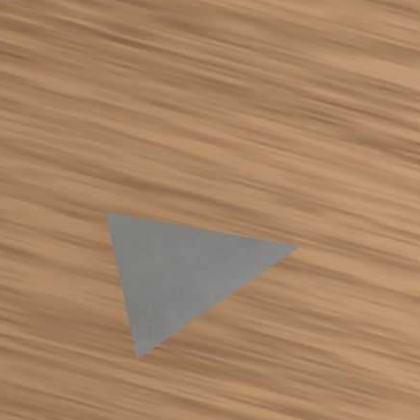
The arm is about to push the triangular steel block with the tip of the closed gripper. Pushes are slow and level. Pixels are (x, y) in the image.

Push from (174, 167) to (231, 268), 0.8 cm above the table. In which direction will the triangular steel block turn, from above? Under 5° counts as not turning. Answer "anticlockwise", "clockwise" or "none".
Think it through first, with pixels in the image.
In the image, it goes mostly down.
The center of mass is at (182, 272).
The push's line passes right of the center of mass.
Pushing down, right of the center of mass, turns it clockwise.
Answer: clockwise
